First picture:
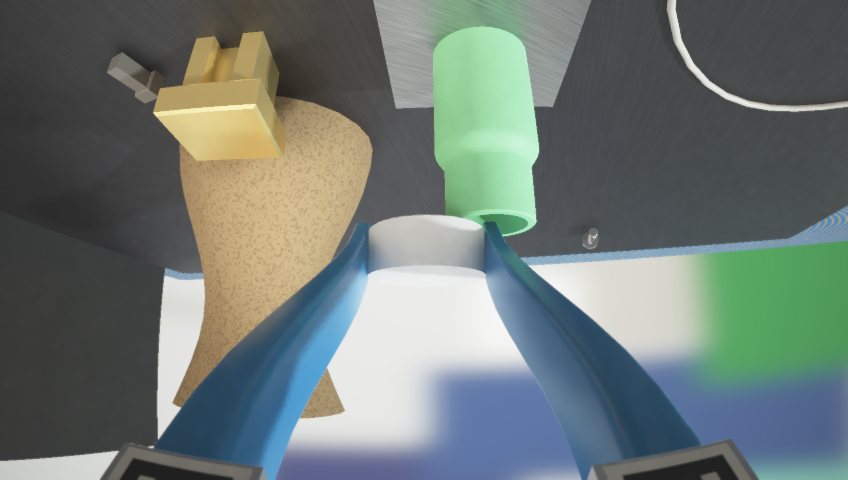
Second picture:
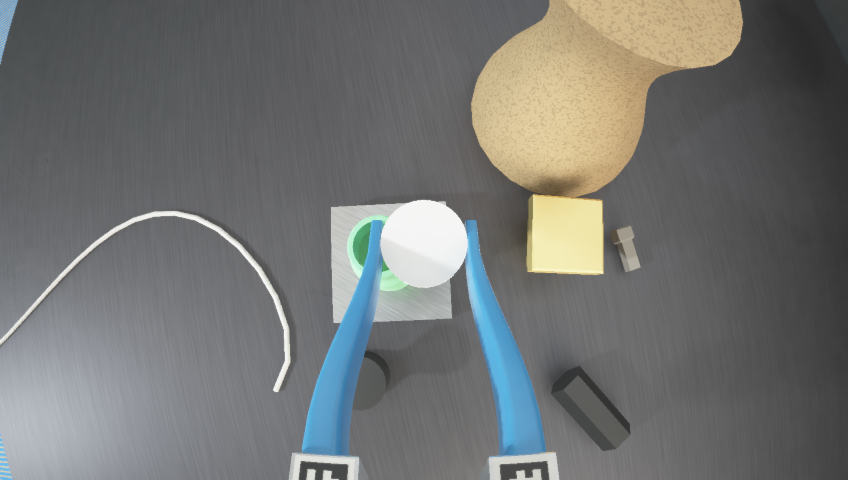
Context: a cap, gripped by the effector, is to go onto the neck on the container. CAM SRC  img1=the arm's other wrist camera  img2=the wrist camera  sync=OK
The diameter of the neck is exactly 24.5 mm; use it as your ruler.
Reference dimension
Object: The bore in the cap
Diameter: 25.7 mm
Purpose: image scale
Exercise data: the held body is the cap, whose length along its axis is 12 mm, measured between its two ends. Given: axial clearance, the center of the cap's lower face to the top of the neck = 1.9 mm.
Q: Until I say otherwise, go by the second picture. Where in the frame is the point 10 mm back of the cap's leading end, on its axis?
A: (424, 243)
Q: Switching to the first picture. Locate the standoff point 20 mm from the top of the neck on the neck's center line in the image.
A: (494, 299)
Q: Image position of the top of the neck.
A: (491, 225)
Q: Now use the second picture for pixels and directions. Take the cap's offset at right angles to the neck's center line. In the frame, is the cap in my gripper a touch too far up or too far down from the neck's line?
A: down
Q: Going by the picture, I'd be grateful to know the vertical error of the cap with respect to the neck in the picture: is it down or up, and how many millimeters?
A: Down, 0.7 mm
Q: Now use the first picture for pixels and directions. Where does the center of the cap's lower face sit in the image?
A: (426, 232)
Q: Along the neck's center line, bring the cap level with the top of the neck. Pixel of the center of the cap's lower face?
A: (426, 225)
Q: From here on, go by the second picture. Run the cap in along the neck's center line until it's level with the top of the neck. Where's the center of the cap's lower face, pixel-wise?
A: (424, 248)
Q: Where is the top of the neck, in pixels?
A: (378, 246)
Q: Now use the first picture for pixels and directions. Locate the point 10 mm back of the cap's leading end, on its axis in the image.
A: (426, 269)
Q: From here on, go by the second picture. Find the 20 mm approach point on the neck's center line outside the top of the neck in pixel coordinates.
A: (372, 237)
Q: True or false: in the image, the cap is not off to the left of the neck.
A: True
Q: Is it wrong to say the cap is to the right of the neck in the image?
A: No
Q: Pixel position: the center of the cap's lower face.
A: (424, 247)
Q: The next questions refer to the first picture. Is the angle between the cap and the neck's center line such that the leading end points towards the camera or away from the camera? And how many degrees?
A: 0.0 degrees
